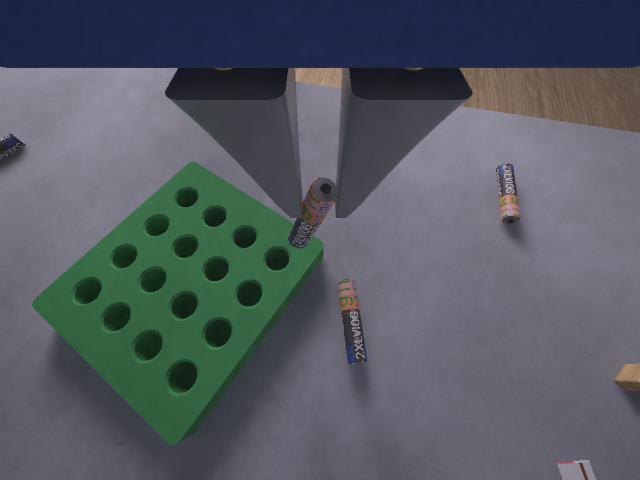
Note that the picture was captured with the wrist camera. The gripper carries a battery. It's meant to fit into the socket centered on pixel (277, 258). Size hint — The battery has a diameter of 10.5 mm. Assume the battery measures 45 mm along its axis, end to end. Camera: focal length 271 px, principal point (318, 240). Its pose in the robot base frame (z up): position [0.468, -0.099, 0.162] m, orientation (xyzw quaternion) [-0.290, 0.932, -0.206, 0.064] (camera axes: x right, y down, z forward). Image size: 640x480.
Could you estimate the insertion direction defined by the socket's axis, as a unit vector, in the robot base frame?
[0.00, 0.00, -1.00]
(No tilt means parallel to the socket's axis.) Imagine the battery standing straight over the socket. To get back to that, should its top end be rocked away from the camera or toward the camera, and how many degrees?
Away from the camera, 6 degrees.
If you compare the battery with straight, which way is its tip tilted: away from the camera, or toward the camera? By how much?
Away from the camera, 6 degrees
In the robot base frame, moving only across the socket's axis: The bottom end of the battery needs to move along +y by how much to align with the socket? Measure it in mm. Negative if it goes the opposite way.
8.7
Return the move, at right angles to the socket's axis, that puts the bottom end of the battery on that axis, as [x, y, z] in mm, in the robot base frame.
[10.6, 8.7, 0.0]
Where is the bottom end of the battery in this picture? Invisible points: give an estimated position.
(298, 238)
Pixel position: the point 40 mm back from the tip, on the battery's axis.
(321, 195)
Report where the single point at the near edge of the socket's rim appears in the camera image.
(279, 269)
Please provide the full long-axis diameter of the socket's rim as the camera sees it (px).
24 px
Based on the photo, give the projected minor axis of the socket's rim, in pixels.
22 px
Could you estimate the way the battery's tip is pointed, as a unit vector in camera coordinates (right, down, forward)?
[-0.27, 0.38, 0.88]
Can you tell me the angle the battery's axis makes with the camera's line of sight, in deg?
26°
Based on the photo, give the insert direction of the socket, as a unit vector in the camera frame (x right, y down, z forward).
[0.00, 0.42, 0.91]
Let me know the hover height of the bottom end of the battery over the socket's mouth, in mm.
24.2 mm
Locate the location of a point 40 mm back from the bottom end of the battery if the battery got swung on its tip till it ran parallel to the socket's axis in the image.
(290, 190)
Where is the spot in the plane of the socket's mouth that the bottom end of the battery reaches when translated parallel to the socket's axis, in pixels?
(301, 256)
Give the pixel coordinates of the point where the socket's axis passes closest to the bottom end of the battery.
(270, 240)
